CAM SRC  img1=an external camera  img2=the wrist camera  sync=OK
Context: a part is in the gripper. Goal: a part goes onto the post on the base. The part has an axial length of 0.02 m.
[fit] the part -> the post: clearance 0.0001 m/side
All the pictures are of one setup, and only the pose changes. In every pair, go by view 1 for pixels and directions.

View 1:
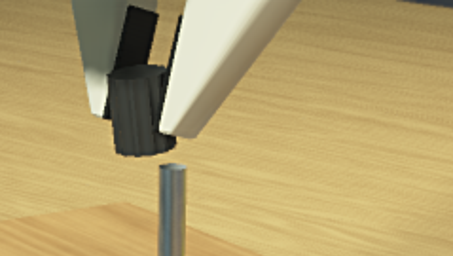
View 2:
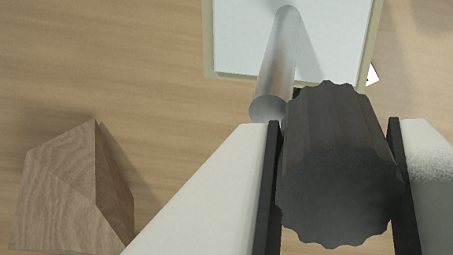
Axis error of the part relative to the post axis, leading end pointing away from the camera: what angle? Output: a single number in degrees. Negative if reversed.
3
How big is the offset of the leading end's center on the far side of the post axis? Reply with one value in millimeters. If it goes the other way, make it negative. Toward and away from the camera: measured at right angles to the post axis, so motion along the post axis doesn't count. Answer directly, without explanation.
7.5

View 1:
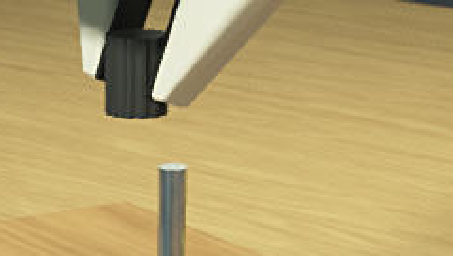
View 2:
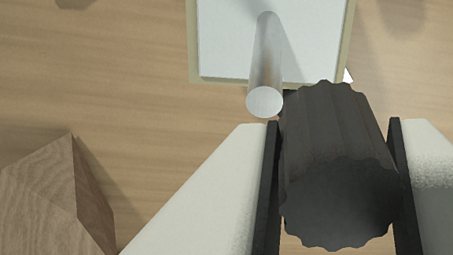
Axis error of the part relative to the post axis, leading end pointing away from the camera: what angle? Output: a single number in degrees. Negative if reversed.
0
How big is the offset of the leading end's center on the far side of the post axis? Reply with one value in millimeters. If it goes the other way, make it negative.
5.7

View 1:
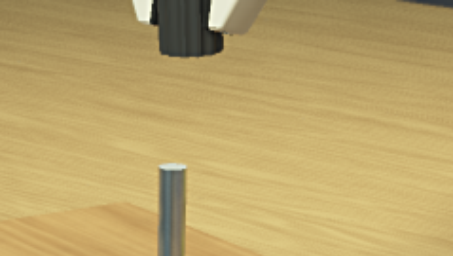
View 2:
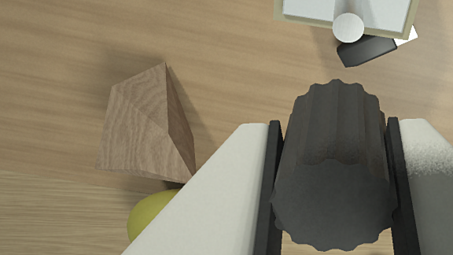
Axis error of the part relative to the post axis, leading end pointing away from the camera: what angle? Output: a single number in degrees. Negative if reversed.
3
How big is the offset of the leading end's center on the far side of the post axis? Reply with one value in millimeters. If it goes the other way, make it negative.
2.1

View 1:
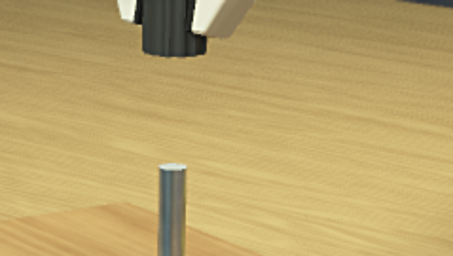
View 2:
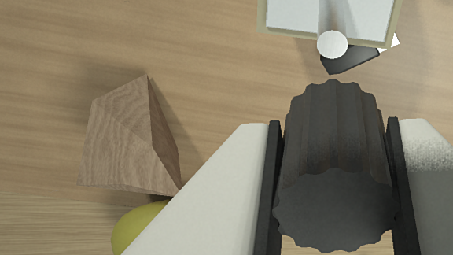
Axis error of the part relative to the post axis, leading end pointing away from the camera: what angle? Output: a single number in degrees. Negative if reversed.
0
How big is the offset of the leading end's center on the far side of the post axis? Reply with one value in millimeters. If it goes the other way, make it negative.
0.0
